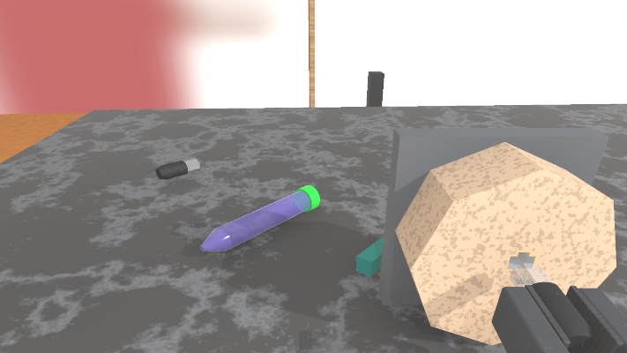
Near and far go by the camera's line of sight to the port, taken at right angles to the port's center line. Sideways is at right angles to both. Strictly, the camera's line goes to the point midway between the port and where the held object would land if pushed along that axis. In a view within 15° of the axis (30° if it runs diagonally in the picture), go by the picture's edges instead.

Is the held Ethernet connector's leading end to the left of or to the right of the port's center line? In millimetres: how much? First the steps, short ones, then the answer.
Tip at (524, 272), port at (521, 262)
Gap along the axis ≈ 7.9 mm
Pushed straight in, it lands at (516, 263)
Its miss has a component of 4.0 px left
Scale that way ≈ 2.28 px/mm
Offset = 4.0 / 2.28 = 1.8 mm
Answer: Left, 1.8 mm

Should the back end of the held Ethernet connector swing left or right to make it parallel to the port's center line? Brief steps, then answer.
Tip at (524, 272)
30 mm back along its center line: (557, 320)
If it were straight, that would be at (561, 318)
The difference has a component of 4.1 px left
At about 2.78 px/mm, that's 4.1 / 2.78 = 1.5 mm
Its back end leans asin(1.5 / 30) = 3° that way, so its tip points right
Answer: Right

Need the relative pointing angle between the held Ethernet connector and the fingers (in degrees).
0 deg

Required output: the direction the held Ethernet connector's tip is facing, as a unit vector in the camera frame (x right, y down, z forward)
[0.00, -0.52, 0.85]
